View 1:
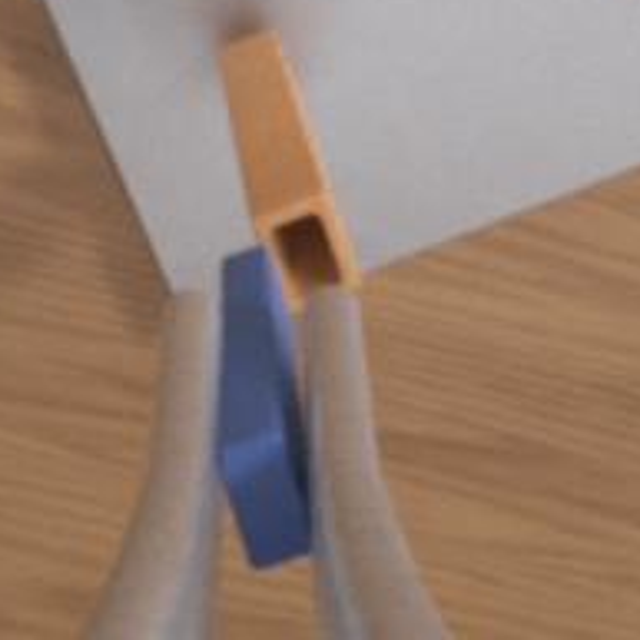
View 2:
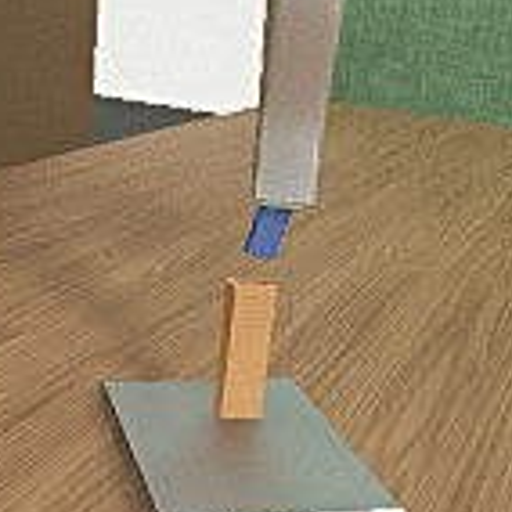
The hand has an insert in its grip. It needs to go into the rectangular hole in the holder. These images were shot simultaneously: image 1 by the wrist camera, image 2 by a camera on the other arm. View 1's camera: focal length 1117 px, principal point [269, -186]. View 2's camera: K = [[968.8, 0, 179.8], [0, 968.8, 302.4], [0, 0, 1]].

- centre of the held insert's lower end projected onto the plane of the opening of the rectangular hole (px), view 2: [255, 276]
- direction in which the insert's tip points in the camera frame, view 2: [-0.32, 0.92, 0.24]
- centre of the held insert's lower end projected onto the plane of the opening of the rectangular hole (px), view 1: [248, 252]
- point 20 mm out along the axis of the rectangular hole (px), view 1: [347, 404]
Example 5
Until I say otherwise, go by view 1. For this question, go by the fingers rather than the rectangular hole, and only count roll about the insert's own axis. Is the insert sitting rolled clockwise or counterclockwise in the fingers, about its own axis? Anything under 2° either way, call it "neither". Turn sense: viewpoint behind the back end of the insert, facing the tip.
counterclockwise
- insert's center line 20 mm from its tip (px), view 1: [261, 407]
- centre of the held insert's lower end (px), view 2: [258, 255]
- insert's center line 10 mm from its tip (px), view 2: [270, 221]
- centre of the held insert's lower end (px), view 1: [256, 292]
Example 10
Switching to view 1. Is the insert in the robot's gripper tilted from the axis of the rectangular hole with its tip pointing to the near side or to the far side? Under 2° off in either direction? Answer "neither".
far side
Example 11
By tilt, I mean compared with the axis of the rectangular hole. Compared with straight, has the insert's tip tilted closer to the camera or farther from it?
Farther from the camera.
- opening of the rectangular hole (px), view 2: [251, 282]
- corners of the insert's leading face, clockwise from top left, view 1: [218, 257], [266, 241], [293, 327], [246, 343]
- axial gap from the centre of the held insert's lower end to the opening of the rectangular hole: 6.1 mm
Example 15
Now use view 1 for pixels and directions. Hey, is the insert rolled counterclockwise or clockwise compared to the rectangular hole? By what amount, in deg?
clockwise, 2°
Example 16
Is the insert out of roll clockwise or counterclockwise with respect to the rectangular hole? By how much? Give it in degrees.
clockwise, 2°
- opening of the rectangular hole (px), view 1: [307, 256]
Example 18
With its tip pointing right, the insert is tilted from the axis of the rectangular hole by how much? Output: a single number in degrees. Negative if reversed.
3
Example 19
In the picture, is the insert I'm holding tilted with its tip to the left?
No
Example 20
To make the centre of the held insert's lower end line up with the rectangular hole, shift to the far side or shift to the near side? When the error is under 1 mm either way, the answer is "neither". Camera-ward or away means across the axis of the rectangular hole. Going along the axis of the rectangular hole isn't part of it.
far side
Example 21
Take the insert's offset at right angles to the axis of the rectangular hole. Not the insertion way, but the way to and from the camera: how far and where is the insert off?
2.2 mm too close to the camera
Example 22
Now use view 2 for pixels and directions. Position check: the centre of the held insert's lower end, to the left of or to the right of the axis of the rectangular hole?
right
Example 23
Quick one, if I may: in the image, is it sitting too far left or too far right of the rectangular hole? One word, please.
right
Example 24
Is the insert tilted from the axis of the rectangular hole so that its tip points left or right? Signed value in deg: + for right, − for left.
-13
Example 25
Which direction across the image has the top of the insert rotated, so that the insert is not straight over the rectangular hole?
Right
